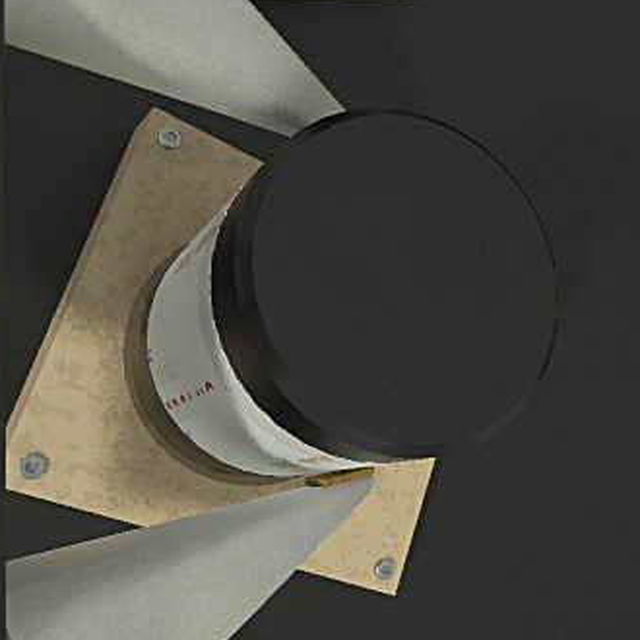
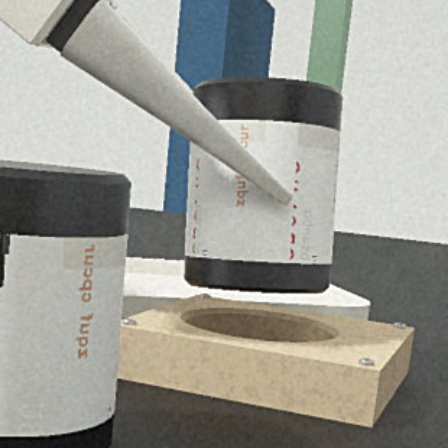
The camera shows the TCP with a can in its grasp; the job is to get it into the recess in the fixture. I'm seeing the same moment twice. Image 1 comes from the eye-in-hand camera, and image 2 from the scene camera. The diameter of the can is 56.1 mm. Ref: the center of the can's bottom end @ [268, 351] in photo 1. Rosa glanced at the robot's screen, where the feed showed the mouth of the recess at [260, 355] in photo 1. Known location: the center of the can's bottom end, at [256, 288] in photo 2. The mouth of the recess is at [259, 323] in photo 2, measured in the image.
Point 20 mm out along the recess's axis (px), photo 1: [291, 349]
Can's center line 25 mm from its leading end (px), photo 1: [307, 332]
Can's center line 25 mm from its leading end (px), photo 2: [260, 222]
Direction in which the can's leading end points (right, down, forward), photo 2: [-0.05, 0.99, 0.13]
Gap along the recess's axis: 13.8 mm
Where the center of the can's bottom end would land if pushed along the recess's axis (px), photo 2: [252, 323]
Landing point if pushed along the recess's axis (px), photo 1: [248, 356]

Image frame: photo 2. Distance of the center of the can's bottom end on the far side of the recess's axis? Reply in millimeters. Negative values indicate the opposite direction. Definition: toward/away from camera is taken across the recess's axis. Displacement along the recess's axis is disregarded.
-0.4

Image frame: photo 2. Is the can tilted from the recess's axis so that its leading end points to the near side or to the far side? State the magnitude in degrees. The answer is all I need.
Near side, 5°

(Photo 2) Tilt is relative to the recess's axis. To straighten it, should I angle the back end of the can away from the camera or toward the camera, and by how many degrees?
Toward the camera, 5 degrees

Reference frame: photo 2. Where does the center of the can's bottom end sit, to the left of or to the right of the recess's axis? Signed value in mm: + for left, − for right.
2.9

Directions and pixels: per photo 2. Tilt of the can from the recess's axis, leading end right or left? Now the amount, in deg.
Right, 3°

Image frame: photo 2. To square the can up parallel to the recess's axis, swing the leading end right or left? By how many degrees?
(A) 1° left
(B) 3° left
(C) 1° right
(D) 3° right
B
